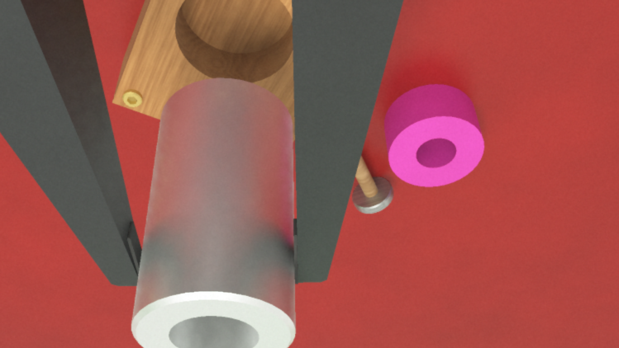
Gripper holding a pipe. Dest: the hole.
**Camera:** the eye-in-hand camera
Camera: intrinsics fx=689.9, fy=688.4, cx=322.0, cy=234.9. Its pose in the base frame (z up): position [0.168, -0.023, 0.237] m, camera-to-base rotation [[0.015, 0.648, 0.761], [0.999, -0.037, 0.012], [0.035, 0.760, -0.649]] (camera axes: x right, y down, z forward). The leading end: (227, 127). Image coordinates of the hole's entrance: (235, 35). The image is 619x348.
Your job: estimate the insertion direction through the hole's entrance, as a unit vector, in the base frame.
[0.00, 0.00, -1.00]
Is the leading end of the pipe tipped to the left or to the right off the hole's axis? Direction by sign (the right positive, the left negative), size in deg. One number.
-1
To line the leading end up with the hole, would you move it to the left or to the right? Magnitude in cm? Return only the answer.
right, 0.02 cm
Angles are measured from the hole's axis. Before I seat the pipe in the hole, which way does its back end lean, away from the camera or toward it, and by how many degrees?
Away from the camera, by 5 degrees.
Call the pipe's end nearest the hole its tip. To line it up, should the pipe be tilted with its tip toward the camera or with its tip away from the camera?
Tilt it 5° with its tip away from the camera.
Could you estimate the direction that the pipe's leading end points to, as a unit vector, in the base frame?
[-0.09, 0.00, -1.00]
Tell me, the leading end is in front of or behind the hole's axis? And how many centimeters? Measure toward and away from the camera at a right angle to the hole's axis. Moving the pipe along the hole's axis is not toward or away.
in front, 0.13 cm
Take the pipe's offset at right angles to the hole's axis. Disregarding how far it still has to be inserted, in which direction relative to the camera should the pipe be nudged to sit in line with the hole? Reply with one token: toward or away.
away
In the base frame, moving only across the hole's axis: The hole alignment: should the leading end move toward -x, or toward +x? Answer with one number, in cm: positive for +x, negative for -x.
0.13
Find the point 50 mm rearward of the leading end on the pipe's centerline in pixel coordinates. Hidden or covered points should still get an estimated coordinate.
(217, 288)
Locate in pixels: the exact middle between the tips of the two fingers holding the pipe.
(221, 277)
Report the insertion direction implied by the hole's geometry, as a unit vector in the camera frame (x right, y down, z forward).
[-0.04, -0.76, 0.65]
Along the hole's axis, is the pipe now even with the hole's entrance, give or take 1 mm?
no
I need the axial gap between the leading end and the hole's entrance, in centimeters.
4.54 cm
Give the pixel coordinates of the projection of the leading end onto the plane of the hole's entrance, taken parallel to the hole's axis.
(235, 31)
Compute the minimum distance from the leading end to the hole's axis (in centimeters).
0.13 cm
